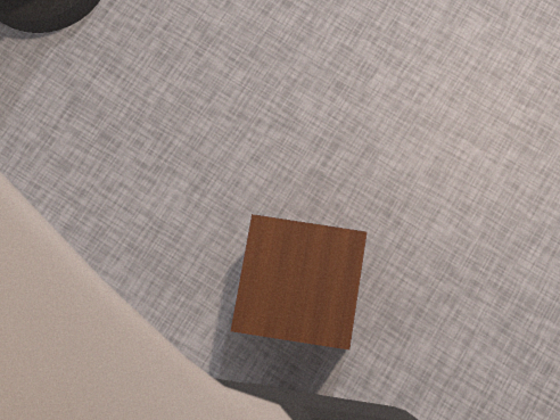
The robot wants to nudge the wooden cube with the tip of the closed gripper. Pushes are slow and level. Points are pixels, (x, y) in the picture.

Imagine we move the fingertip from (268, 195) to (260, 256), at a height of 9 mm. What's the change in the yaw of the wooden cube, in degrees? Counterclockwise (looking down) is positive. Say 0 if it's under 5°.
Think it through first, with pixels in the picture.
In the picture, it goes mostly down.
The center of mass is at (302, 285).
The push's line passes left of the center of mass.
Pushing down, left of the center of mass, turns it counterclockwise.
Answer: 19
